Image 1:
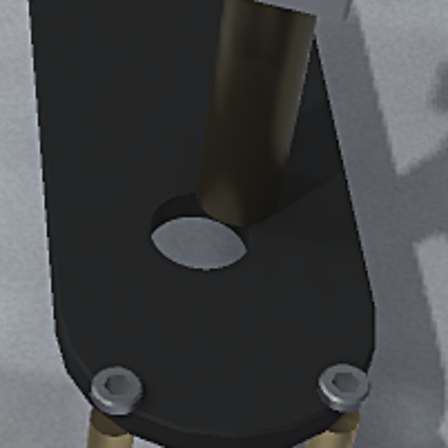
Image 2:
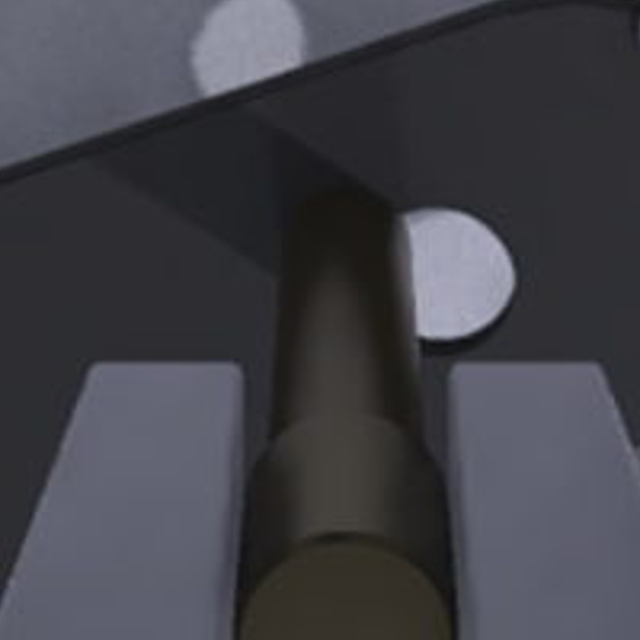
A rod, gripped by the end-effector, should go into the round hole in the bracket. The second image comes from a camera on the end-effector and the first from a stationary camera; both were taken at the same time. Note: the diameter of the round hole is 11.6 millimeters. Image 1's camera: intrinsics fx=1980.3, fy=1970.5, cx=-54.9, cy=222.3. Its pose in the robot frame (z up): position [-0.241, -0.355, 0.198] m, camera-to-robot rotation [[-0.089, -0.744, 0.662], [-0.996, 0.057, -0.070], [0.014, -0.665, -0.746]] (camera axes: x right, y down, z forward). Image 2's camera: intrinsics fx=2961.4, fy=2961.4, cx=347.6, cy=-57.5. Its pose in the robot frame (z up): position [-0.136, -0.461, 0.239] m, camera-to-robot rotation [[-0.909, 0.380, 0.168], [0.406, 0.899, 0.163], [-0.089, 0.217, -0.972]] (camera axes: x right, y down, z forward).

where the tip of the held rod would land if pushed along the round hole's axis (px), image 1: (237, 195)
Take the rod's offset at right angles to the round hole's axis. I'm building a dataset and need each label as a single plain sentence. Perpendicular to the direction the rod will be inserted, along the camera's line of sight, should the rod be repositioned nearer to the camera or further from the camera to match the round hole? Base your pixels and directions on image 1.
It should be repositioned nearer to the camera.
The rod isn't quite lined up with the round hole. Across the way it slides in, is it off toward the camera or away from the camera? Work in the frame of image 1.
away
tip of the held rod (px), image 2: (346, 249)
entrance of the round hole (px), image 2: (436, 283)
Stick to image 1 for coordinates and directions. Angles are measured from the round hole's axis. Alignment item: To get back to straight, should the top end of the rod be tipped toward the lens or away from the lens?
The top end should be tipped 5.1° away from the lens.
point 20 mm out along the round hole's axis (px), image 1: (221, 105)
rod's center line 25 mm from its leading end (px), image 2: (346, 369)
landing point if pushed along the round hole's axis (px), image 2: (347, 247)
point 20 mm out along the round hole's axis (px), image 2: (418, 381)
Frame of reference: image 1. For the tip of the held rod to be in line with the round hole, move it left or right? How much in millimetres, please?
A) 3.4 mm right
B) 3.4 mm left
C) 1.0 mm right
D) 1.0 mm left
B
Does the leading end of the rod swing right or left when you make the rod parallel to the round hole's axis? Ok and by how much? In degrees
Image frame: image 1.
0.3° left
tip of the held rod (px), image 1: (237, 192)
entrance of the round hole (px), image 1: (200, 230)
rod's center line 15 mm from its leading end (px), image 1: (252, 108)
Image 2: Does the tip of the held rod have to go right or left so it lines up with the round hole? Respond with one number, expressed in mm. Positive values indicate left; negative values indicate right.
-7.0
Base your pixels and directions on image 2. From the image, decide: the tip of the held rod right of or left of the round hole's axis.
left
